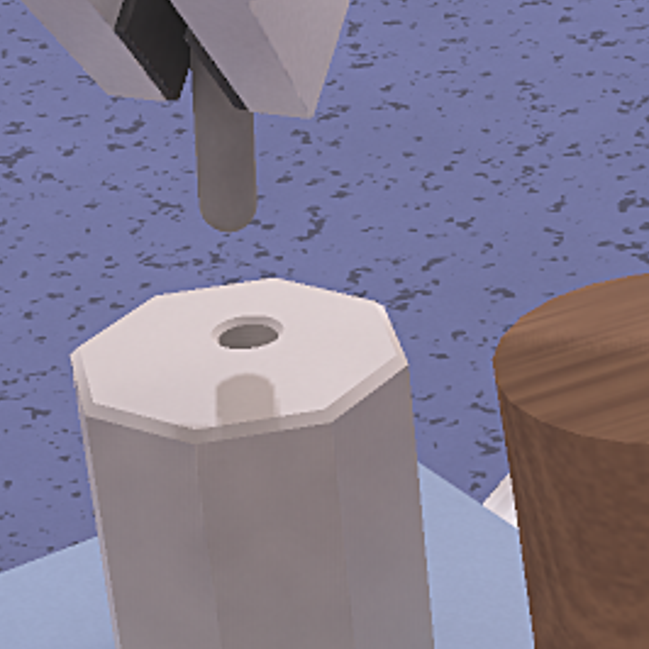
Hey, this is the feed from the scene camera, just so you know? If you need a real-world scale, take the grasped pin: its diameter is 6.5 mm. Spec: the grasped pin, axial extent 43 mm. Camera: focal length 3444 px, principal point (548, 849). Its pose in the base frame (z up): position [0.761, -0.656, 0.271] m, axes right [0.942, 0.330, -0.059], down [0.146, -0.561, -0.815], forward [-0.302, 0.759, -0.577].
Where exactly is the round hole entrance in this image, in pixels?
(247, 332)

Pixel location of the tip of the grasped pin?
(229, 229)

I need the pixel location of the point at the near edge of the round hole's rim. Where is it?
(248, 345)

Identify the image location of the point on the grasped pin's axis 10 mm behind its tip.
(225, 144)

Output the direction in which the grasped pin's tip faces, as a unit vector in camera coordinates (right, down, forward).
[0.00, 0.82, 0.57]

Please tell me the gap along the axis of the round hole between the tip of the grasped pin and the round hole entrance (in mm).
13

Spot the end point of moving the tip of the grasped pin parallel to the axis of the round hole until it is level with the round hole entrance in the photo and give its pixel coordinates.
(242, 337)

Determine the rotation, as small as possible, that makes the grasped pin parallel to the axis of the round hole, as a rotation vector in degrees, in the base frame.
[2, -3, 0]

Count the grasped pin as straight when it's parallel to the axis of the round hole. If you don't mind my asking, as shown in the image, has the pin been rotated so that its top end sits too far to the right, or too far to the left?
Its top end sits 3.7° too far to the right.

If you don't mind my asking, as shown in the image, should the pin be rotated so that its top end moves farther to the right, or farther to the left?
Its top end should move 3.7° farther to the left.

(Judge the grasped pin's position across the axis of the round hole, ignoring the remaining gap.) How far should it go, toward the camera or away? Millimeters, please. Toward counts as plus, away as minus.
-1 mm

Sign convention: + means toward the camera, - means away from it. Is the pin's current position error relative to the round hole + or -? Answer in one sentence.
The error is +.

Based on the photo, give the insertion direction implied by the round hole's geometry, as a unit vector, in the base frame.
[0.00, 0.00, -1.00]
